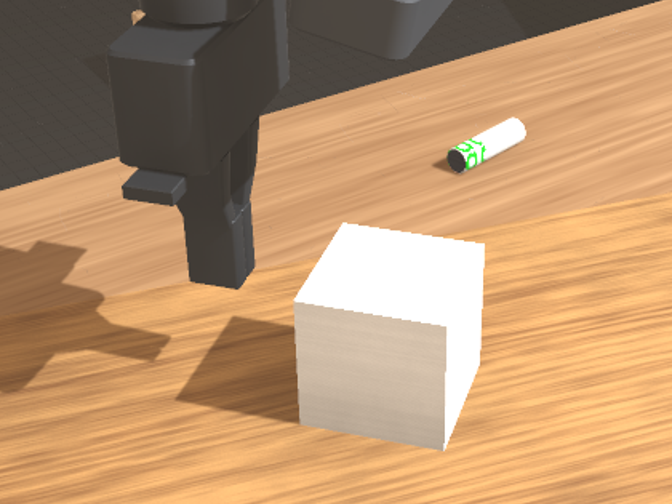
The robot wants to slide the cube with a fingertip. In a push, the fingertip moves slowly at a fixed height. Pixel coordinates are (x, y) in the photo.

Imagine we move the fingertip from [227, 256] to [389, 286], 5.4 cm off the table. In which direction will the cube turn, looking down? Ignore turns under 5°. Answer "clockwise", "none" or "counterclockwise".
none
